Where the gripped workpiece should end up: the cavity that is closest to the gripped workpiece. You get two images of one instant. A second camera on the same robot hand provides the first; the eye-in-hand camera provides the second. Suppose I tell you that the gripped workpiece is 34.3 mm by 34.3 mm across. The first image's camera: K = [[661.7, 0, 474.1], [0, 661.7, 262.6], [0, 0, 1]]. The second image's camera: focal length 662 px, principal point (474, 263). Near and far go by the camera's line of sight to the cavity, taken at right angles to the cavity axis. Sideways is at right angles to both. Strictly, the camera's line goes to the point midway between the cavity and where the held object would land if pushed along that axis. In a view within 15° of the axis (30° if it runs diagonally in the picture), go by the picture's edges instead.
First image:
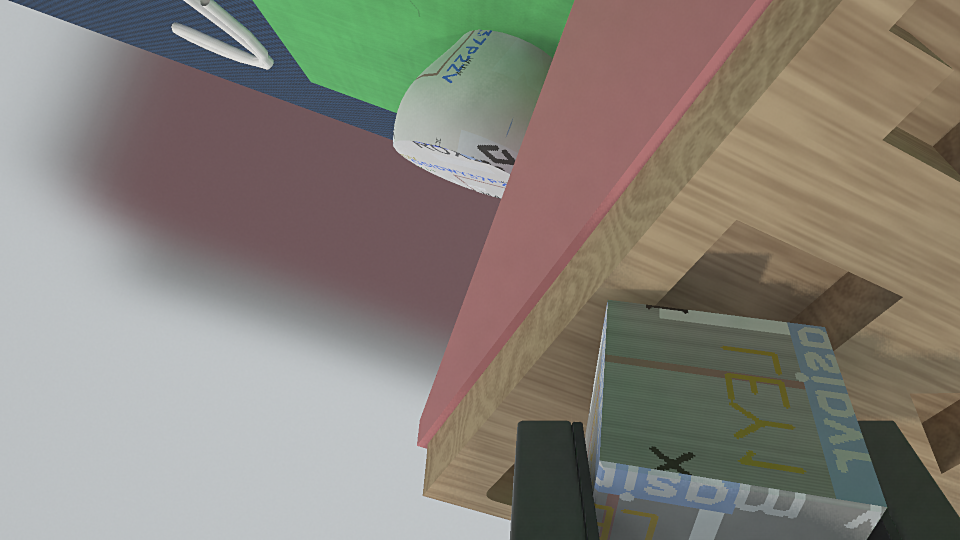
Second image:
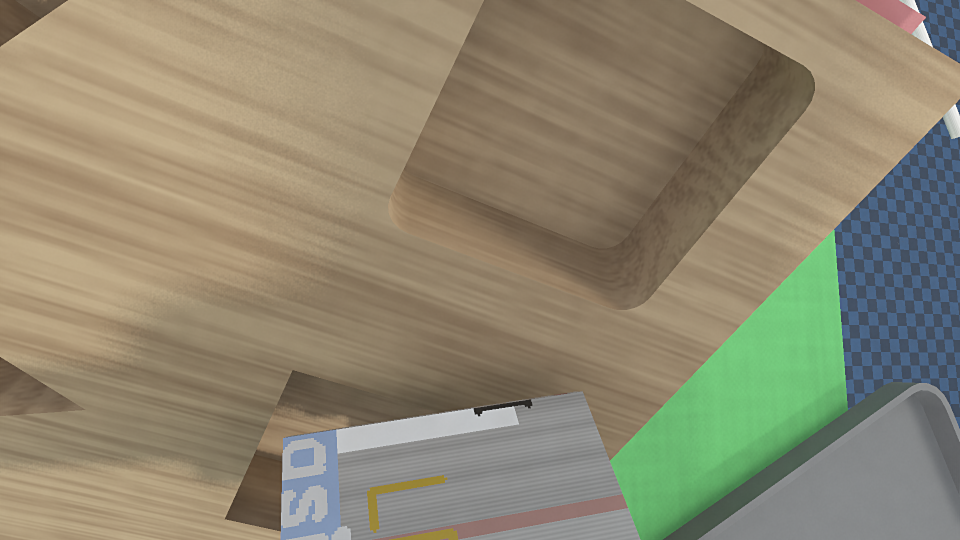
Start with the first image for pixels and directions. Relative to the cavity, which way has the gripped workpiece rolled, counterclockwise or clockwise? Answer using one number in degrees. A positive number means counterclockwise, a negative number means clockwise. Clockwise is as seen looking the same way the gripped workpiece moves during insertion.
26
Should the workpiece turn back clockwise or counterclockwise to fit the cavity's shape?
clockwise
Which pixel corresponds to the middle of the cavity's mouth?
(748, 327)
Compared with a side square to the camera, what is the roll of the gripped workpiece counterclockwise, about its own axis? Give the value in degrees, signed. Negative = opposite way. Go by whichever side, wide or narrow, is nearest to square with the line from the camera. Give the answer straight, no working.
-15
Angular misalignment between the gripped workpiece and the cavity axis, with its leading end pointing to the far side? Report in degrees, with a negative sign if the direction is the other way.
8
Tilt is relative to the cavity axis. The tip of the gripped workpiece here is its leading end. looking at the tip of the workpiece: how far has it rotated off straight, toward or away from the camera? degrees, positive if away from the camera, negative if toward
+8°
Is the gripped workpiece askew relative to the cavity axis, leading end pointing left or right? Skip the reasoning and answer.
right
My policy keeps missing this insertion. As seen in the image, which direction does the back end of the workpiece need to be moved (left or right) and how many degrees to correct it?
Right, 6 degrees
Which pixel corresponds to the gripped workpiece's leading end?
(692, 383)
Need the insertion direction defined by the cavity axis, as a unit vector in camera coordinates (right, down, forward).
[0.03, -0.65, 0.76]
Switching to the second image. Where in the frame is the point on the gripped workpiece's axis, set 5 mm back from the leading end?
(447, 524)
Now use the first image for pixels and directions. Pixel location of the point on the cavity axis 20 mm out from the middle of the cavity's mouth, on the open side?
(784, 420)
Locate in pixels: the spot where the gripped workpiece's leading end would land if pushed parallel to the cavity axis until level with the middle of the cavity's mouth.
(684, 355)
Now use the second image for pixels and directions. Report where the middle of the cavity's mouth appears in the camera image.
(376, 482)
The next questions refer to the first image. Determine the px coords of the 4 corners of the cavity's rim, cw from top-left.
(736, 219), (903, 297), (757, 410), (608, 354)
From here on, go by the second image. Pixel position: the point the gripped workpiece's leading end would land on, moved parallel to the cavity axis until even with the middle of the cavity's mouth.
(441, 446)
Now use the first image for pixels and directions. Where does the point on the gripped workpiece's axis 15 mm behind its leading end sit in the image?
(698, 451)
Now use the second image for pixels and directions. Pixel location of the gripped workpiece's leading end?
(441, 488)
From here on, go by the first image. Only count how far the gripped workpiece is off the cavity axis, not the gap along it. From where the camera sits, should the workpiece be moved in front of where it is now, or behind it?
in front
